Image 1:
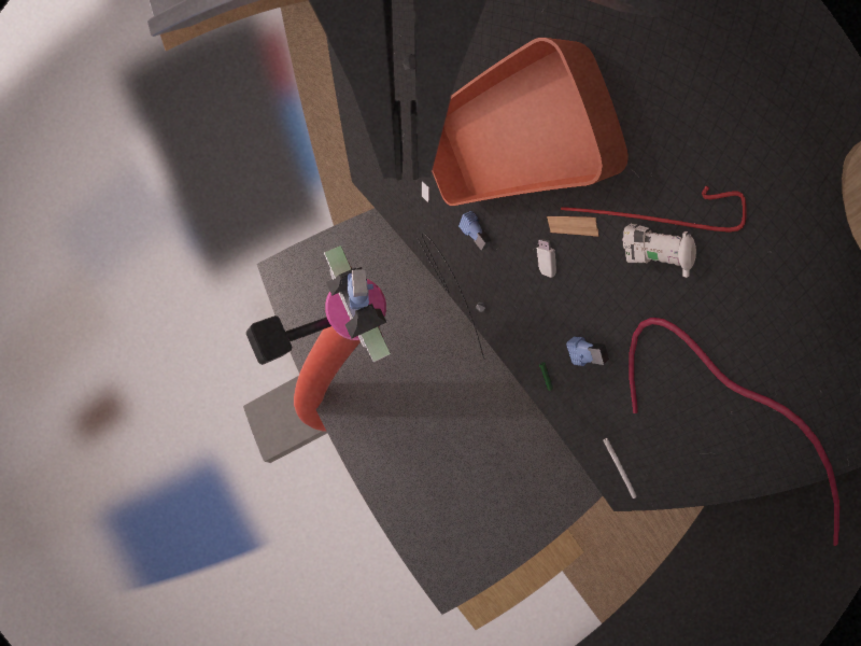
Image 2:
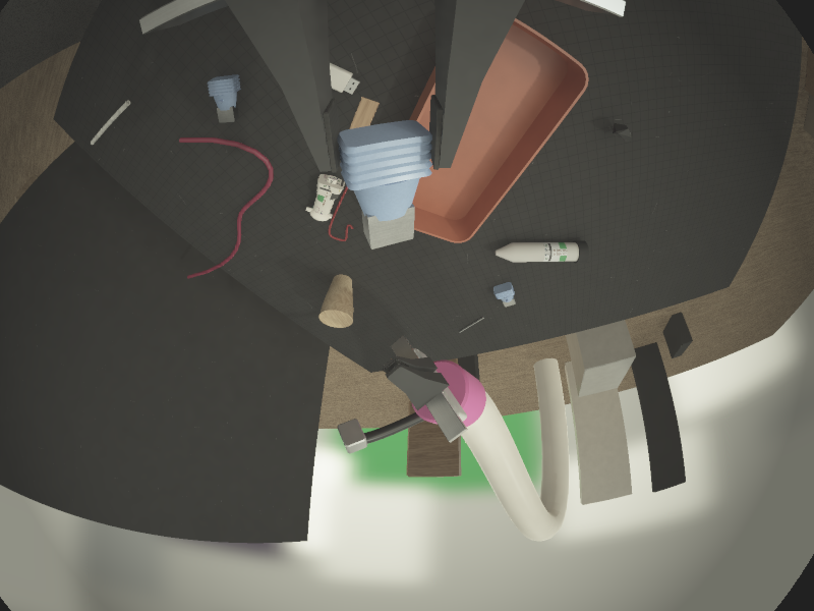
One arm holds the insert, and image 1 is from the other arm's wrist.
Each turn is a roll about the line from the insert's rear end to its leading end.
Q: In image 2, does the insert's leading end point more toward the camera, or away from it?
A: away
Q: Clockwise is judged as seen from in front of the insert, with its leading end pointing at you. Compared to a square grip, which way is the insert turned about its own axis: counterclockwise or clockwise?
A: clockwise
